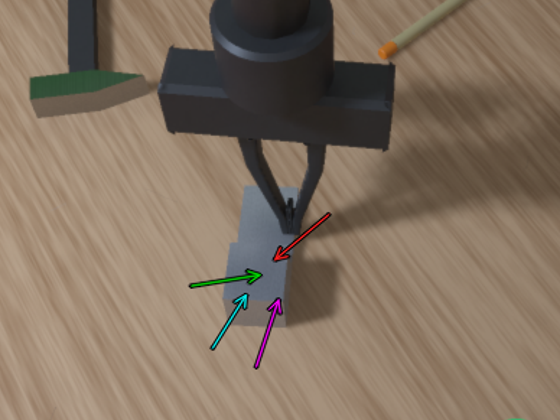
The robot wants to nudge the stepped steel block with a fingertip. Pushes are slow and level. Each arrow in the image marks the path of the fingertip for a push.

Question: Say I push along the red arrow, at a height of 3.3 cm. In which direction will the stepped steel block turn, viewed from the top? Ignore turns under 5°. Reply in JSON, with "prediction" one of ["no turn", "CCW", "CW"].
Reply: {"prediction": "CW"}
